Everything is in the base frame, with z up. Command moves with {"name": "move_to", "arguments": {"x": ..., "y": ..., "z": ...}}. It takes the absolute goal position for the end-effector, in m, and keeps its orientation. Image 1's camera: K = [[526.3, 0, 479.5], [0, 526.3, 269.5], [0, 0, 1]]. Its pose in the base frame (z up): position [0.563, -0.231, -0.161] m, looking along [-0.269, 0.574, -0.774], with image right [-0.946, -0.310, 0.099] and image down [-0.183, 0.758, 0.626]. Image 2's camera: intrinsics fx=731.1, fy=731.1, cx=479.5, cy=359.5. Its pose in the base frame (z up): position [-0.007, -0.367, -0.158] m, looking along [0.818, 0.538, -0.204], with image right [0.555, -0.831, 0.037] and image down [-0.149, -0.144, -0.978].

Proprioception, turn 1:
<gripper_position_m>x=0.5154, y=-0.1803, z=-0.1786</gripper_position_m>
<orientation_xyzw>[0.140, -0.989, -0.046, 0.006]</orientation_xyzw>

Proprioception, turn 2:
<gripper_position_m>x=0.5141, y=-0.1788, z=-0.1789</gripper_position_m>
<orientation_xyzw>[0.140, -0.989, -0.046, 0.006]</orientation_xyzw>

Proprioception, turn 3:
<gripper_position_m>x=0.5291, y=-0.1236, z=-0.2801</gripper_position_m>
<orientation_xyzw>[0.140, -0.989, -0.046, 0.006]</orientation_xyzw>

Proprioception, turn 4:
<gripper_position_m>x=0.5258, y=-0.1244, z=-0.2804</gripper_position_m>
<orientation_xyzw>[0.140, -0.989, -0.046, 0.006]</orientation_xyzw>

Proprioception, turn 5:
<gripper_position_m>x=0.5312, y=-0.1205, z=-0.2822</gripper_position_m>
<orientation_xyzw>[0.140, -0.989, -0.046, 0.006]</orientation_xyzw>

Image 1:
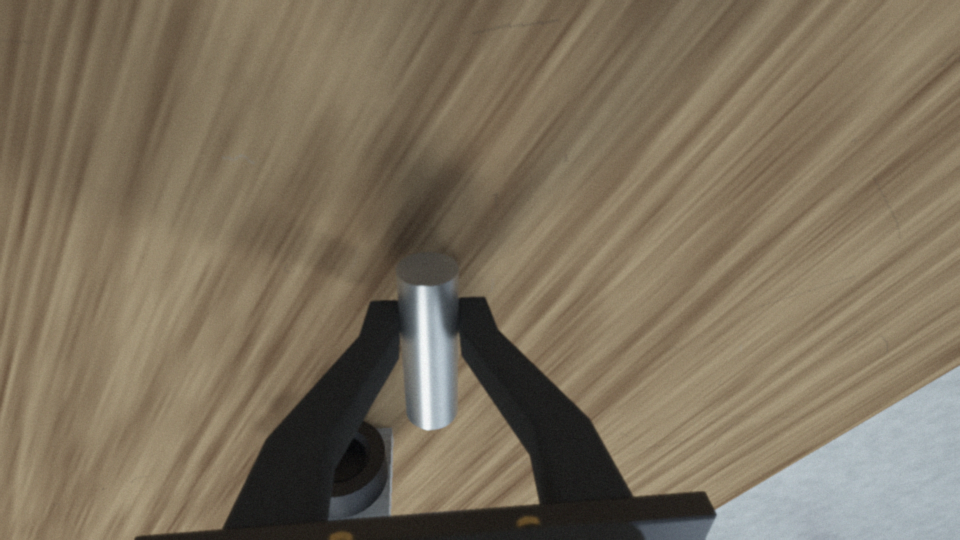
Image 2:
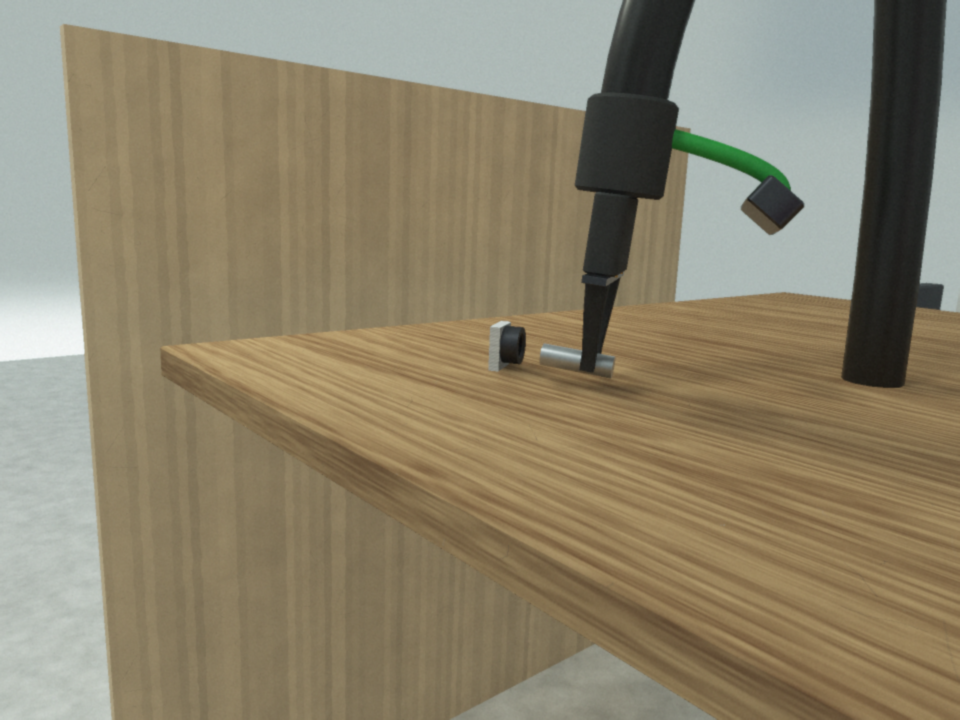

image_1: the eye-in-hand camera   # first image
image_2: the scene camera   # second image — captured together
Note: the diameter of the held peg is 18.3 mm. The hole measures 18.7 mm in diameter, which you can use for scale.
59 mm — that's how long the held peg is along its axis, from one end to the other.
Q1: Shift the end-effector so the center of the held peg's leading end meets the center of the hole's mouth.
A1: {"name": "move_to", "arguments": {"x": 0.5576, "y": -0.0848, "z": -0.2834}}
